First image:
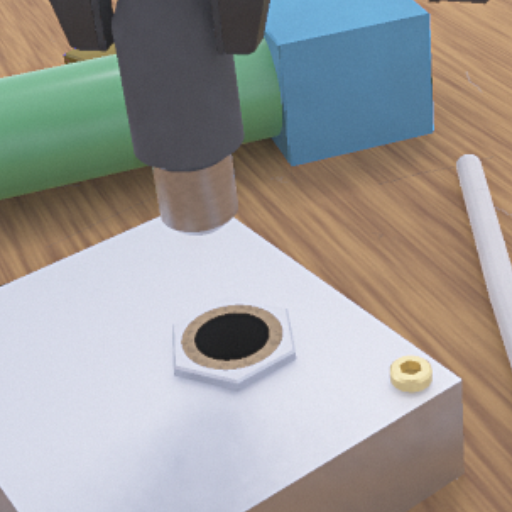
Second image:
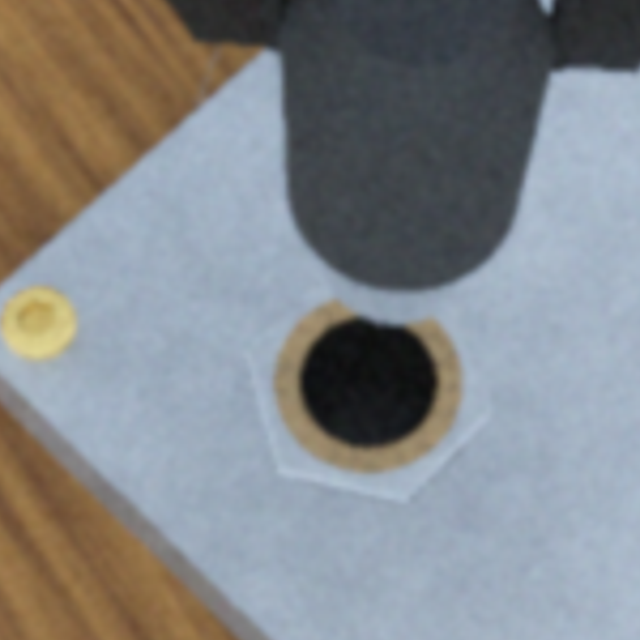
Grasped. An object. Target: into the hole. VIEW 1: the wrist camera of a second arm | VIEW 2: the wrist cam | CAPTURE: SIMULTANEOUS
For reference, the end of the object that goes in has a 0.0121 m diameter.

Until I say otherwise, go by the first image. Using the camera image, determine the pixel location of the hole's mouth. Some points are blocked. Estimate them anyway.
(232, 336)
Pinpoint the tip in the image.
(201, 220)
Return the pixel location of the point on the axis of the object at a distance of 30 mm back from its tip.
(173, 43)
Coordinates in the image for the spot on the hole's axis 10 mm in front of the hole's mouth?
(225, 286)
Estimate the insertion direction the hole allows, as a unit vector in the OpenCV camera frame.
[0.10, 0.89, 0.44]
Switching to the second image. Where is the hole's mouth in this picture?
(368, 381)
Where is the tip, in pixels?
(395, 258)
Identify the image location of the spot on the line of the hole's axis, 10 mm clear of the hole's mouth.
(369, 343)
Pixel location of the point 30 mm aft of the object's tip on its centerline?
(413, 76)
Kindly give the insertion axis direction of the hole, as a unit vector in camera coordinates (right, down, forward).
[-0.02, 0.40, 0.92]
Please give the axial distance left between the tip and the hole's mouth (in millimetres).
23.8 mm
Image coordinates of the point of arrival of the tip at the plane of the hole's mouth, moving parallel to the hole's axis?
(389, 359)
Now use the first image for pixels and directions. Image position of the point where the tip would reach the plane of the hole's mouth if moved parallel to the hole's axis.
(218, 343)
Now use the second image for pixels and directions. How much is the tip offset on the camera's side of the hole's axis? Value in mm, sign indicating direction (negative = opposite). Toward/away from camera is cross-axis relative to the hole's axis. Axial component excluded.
-2.2
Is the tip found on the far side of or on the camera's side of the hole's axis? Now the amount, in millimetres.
far side, 2.2 mm
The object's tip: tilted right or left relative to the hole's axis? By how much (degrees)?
left, 0.8°
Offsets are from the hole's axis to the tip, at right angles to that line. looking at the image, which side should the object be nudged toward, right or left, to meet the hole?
left
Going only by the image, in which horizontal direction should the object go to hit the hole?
Leftward
